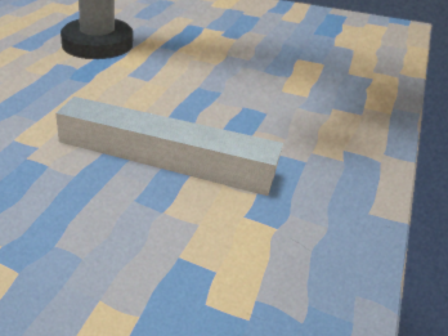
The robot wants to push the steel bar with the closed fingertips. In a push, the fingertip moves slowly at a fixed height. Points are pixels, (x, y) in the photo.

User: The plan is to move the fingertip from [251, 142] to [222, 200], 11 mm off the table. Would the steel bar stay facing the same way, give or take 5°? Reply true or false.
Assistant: false
